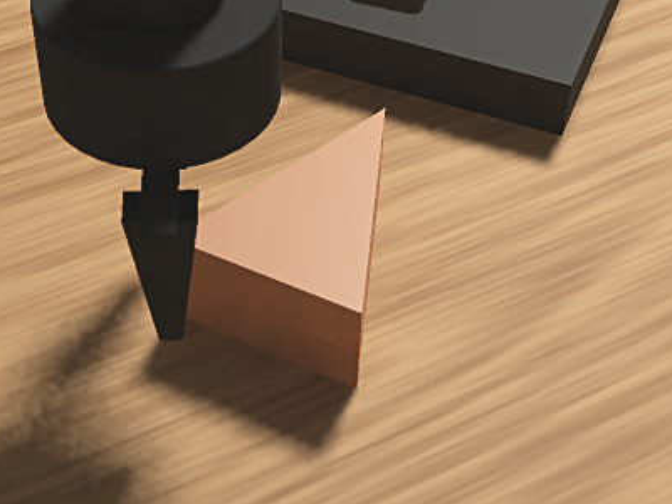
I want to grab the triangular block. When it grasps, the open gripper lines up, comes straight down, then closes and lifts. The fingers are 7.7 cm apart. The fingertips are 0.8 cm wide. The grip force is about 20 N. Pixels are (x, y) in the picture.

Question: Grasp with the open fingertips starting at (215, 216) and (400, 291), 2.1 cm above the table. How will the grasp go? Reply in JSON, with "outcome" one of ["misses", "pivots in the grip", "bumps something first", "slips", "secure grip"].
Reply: {"outcome": "secure grip"}
